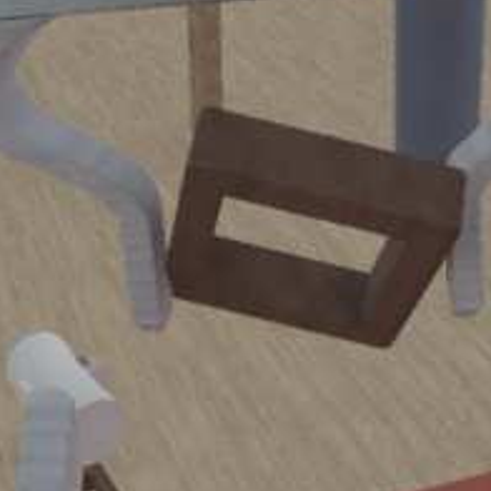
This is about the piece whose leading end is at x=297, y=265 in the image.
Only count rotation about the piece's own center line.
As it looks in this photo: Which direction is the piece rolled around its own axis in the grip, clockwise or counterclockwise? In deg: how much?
clockwise, 17°

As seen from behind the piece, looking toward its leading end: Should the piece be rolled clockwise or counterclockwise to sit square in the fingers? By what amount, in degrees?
clockwise, 17°

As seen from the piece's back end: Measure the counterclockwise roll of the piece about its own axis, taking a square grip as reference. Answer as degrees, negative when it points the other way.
+17
